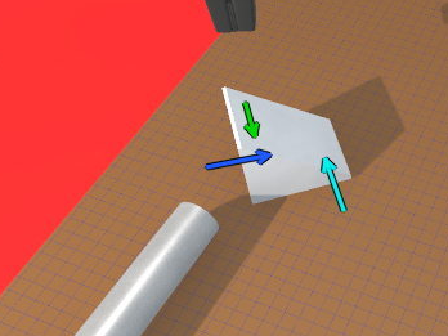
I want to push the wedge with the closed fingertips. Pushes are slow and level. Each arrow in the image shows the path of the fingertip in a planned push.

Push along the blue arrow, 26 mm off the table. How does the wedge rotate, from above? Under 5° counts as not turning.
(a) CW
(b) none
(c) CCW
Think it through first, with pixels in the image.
The push goes from (207, 166) to (268, 155).
In the image, it goes mostly right.
The center of mass is at (275, 146). Projected to the push's height, it's at (273, 136).
The push's line passes below the center of mass.
Pushing right, below the center of mass, turns it counterclockwise.
Answer: c
